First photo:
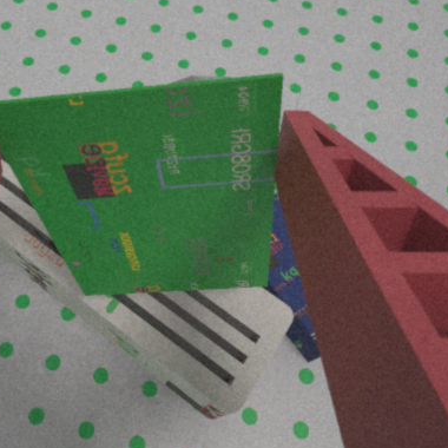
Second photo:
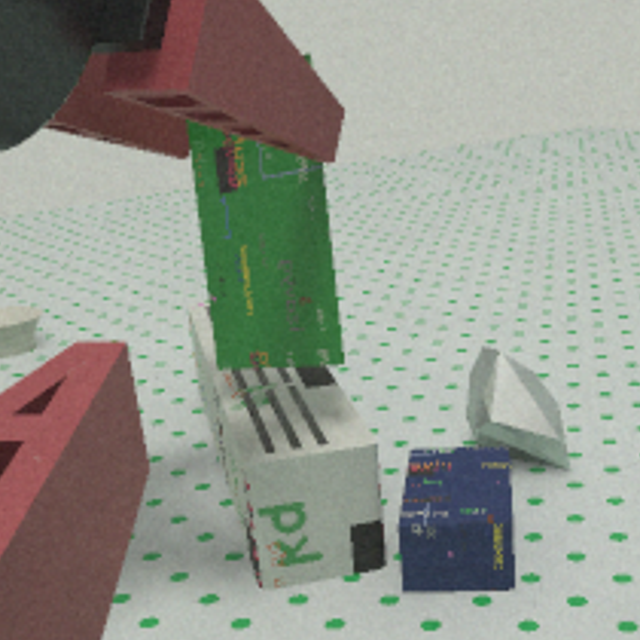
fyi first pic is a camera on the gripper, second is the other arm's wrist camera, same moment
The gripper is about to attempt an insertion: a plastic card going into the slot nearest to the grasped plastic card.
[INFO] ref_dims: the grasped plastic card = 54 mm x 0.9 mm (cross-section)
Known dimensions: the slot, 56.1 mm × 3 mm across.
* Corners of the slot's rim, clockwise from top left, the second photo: (263, 390), (272, 388), (302, 448), (292, 449)
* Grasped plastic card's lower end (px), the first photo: (174, 290)
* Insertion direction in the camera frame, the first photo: [-0.03, 0.47, 0.88]
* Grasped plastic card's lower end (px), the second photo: (278, 367)
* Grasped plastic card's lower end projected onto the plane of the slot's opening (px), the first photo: (170, 302)
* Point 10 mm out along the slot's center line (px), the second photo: (278, 385)
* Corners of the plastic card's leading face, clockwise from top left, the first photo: (89, 293), (262, 284), (262, 287), (89, 295)
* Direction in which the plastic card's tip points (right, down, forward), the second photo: [0.10, 0.99, 0.14]
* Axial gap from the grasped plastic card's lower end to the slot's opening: 0.0155 m
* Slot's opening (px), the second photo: (281, 417)
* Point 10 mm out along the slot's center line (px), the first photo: (173, 297)
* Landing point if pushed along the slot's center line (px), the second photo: (283, 416)

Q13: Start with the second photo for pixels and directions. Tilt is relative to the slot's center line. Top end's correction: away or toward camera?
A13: toward

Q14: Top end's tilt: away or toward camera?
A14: away

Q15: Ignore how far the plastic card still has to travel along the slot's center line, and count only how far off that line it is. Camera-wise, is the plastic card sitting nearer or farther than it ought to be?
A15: farther
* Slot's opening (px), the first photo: (171, 305)
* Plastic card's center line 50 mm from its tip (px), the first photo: (151, 200)

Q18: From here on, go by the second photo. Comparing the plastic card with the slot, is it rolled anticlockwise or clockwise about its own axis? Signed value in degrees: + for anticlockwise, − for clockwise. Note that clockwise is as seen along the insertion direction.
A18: 36

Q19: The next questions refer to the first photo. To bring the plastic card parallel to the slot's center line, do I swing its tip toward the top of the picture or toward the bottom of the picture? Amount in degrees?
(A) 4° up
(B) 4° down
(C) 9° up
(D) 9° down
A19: C

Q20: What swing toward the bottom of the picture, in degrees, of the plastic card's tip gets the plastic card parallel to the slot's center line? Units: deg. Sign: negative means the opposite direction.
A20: -9
